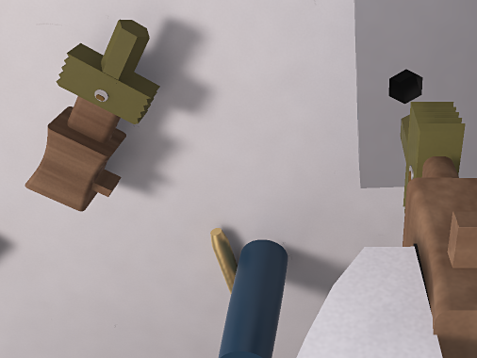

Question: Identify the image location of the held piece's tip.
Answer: (417, 126)
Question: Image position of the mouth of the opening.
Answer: (405, 86)
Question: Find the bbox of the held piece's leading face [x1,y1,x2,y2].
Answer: [401, 110, 434, 142]
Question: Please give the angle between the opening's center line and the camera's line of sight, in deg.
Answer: 25 degrees
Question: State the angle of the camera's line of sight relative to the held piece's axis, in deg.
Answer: 26 degrees
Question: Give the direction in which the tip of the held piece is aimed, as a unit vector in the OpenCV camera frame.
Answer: [0.02, -0.47, 0.88]
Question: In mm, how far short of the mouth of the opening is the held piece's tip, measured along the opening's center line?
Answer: 29 mm
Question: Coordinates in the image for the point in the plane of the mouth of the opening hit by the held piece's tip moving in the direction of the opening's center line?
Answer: (405, 85)
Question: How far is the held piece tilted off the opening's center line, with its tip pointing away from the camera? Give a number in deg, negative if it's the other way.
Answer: 4
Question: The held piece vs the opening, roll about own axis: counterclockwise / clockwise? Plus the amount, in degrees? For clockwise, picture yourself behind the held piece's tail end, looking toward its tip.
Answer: Clockwise, 2 degrees
